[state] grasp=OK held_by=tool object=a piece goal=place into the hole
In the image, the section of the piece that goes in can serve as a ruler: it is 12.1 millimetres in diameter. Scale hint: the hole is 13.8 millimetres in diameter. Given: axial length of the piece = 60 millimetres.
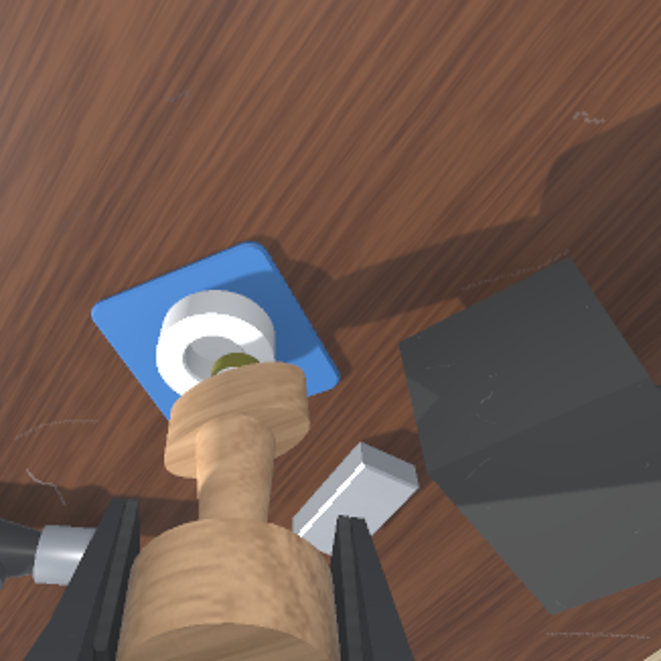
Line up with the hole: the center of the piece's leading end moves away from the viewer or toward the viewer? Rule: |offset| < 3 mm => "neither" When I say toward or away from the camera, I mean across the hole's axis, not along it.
neither
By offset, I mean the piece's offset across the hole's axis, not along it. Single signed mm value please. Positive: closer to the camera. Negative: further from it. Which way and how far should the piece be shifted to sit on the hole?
1
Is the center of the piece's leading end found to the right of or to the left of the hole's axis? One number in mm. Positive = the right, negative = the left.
5
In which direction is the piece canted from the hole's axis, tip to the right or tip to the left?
left
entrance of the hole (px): (215, 361)
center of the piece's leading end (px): (237, 372)
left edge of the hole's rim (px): (184, 357)
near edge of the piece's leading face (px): (240, 352)
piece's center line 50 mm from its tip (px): (230, 613)
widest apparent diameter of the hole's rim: 61 px
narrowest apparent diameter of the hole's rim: 46 px
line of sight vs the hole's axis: 44.1°
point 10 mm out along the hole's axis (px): (210, 395)
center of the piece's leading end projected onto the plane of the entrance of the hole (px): (238, 368)
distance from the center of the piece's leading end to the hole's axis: 6 mm
